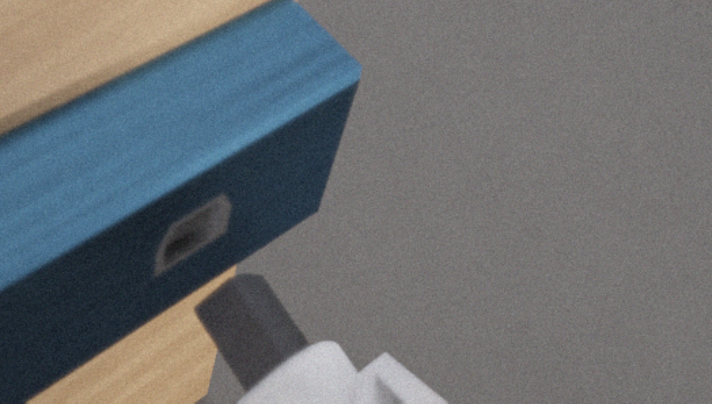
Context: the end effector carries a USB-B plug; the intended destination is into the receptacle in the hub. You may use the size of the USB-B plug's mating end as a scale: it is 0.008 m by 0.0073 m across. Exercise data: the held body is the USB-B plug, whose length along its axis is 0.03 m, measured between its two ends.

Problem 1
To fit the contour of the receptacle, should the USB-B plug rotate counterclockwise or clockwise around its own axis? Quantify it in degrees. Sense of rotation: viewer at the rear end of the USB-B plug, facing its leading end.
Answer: clockwise, 39°

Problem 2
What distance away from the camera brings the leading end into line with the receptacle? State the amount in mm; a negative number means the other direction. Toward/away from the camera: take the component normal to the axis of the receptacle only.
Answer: -0.5

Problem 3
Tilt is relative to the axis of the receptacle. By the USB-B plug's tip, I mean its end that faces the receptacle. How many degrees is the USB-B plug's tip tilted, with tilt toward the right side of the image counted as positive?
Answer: 6°

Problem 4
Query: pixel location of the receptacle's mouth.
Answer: (194, 232)

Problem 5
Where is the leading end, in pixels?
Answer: (223, 293)

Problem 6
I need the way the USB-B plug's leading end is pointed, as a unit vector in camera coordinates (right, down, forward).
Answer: [-0.58, -0.73, 0.37]

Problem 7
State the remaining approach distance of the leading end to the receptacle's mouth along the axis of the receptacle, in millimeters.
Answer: 8.1 mm

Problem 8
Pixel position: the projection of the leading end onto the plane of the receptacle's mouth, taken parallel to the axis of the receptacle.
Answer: (182, 244)

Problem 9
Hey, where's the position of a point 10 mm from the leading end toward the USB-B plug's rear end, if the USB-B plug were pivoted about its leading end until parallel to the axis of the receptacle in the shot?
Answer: (277, 357)

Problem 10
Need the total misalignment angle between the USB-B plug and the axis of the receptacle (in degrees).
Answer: 7°
